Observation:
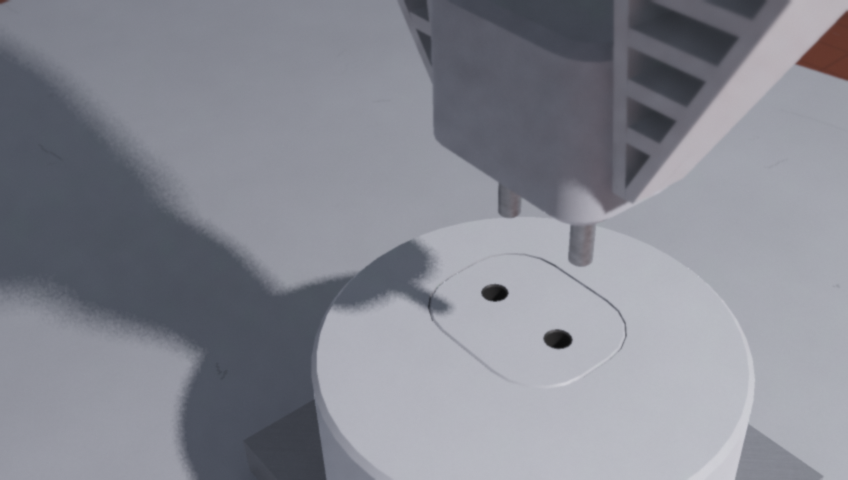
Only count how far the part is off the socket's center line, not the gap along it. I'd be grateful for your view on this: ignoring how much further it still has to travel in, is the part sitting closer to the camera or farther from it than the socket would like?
closer

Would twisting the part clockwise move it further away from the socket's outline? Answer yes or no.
Yes

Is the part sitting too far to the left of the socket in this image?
No

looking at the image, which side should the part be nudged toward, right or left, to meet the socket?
left
